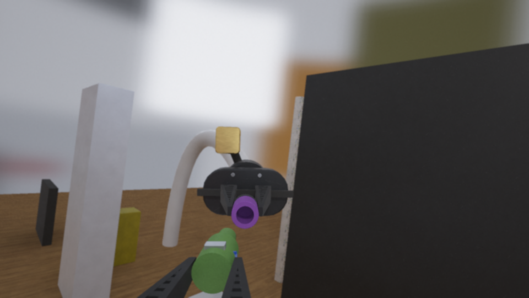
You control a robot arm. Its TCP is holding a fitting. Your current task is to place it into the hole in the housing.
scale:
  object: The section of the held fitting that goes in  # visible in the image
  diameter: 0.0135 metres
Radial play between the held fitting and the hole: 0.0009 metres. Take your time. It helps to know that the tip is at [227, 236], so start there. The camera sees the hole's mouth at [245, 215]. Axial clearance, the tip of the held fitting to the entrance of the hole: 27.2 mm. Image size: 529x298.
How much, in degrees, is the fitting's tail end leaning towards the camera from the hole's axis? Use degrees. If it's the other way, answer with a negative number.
-1

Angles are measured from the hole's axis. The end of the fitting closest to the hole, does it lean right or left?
It leans right.

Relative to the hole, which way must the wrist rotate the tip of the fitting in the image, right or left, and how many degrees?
Left, 4 degrees

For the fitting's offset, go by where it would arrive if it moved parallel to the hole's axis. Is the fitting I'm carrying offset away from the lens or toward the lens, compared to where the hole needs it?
It's offset away from the lens.

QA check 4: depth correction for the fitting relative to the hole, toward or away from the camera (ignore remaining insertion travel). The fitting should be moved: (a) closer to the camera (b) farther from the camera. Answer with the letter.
a

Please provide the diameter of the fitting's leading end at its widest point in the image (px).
17

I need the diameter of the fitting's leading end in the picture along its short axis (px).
17

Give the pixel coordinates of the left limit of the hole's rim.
[236, 214]

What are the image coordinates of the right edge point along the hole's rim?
[253, 216]

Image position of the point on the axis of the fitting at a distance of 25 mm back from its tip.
[221, 251]

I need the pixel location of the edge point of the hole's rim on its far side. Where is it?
[243, 223]

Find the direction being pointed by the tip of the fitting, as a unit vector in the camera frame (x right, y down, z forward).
[0.02, -0.02, 1.00]

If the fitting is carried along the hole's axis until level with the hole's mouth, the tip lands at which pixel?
[229, 224]

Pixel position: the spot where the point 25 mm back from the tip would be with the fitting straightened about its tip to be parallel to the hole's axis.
[224, 250]
